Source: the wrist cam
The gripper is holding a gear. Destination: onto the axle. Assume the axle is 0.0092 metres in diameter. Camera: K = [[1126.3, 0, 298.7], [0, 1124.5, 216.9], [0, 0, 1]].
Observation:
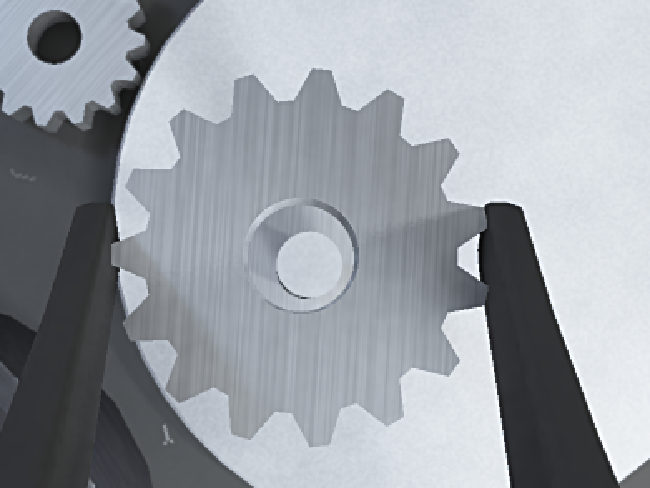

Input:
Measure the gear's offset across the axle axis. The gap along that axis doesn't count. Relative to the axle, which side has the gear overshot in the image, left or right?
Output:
Left
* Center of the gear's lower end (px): (300, 258)
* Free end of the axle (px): (309, 264)
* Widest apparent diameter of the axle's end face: 66 px
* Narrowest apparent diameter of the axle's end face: 65 px
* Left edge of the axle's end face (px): (276, 264)
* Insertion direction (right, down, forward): [0.00, 0.06, 1.00]
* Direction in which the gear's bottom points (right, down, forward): [0.00, 0.06, 1.00]
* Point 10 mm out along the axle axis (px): (310, 263)
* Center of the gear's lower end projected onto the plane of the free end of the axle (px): (299, 265)
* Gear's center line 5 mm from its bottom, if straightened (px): (301, 257)
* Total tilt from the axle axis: 0 deg
